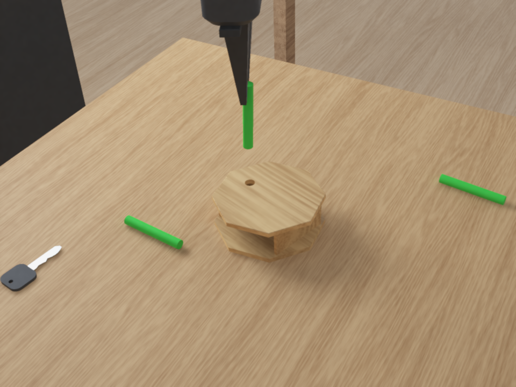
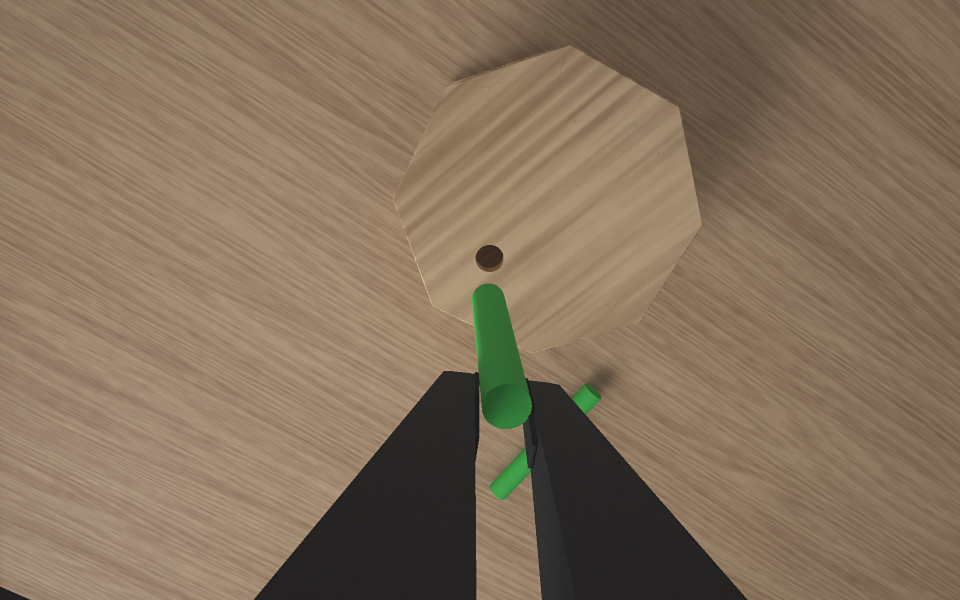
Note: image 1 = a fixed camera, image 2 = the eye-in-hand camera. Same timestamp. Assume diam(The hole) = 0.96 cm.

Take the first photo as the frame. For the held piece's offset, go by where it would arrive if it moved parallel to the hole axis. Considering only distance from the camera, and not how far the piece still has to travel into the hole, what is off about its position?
It is too far from the camera
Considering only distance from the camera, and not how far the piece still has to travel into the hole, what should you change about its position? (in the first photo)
Move it closer to the camera
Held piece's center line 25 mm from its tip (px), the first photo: [248, 123]
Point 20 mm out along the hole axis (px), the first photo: [248, 165]
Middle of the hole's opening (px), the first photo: [249, 182]
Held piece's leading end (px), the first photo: [248, 146]
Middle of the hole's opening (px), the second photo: [489, 258]
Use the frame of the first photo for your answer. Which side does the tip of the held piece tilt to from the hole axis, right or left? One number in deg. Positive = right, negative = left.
-2
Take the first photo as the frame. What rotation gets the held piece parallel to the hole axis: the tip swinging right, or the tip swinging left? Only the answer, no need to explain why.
Right
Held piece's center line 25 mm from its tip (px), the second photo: [493, 330]
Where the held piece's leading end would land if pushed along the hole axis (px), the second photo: [485, 258]
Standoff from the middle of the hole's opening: 40 mm
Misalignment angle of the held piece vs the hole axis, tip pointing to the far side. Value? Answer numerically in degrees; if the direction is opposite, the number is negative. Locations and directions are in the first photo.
2
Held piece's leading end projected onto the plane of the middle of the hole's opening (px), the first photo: [250, 181]
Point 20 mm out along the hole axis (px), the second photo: [491, 277]
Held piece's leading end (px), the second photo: [488, 299]
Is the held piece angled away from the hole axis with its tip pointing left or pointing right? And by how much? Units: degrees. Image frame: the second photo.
2 degrees left
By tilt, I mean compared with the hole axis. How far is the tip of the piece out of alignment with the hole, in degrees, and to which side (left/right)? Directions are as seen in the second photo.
2 degrees, left
